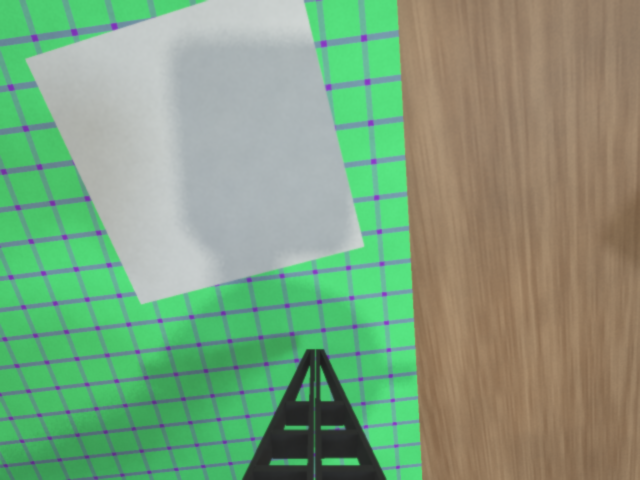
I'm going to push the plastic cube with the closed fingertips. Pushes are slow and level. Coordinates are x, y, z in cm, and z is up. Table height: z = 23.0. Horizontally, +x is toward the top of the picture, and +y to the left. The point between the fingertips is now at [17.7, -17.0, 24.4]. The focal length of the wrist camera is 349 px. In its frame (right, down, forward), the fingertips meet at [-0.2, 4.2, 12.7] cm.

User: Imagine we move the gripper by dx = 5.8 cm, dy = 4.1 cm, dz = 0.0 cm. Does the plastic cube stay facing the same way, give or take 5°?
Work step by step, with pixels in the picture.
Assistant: The push goes from [315, 356] to [184, 196].
In the picture, it goes mostly up.
The center of mass is at [236, 152]. Projected to the push's height, it's at [245, 150].
The push's line passes left of the center of mass.
Pushing up, left of the center of mass, turns it clockwise.
Answer: No

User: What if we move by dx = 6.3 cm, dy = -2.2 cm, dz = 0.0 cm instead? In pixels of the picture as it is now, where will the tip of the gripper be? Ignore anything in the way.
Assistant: [384, 181]
